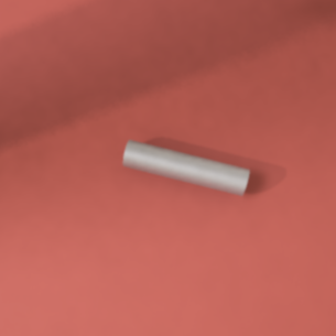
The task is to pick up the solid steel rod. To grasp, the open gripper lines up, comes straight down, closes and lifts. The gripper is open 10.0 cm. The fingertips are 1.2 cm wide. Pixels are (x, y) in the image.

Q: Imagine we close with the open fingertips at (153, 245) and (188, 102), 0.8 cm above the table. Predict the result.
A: It's held firmly, and lifts cleanly.
